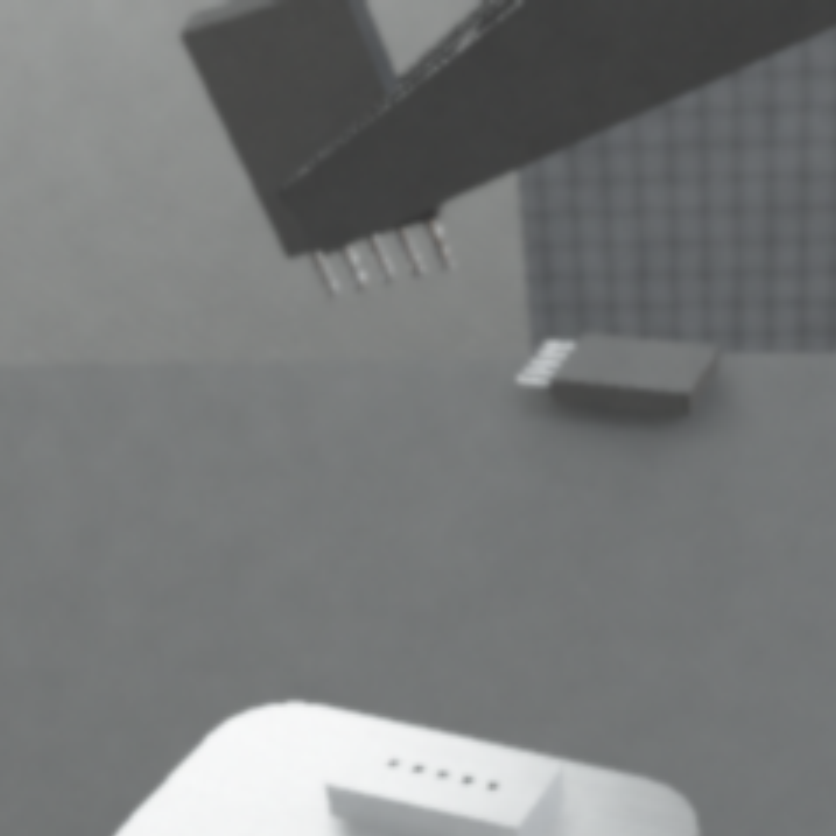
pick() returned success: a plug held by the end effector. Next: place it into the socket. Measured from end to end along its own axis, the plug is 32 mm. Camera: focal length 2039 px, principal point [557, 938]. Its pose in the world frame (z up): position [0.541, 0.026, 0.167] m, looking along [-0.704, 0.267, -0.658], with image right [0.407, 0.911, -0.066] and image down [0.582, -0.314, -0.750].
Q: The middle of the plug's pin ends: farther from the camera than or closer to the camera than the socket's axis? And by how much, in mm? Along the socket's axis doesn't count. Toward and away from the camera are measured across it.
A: farther, 13 mm
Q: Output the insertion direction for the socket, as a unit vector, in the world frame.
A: [0.00, 0.00, -1.00]
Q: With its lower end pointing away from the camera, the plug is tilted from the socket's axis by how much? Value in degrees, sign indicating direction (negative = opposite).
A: 2
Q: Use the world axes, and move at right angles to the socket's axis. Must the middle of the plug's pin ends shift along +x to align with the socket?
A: yes
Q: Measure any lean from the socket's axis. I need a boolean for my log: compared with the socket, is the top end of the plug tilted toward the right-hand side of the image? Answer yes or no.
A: no
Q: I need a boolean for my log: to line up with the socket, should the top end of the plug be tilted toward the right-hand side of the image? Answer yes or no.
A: yes
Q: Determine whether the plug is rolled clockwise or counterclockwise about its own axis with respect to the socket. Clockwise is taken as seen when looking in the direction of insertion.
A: counterclockwise
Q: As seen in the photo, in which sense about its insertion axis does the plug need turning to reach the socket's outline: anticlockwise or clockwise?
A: clockwise
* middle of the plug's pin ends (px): [390, 281]
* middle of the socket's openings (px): [442, 773]
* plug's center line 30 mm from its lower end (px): [273, 21]
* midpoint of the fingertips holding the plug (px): [316, 205]
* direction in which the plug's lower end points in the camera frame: [0.34, 0.67, 0.66]
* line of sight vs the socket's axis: 54°
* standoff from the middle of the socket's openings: 59 mm
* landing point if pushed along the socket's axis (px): [444, 715]
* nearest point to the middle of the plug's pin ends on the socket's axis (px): [385, 330]
